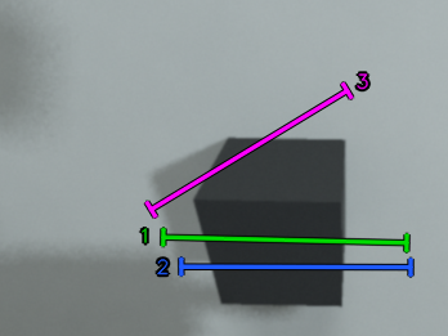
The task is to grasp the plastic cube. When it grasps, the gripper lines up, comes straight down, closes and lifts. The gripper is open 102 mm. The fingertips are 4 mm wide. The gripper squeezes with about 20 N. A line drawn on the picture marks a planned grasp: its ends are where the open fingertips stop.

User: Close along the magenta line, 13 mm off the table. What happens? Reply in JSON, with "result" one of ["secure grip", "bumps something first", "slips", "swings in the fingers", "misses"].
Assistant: {"result": "slips"}
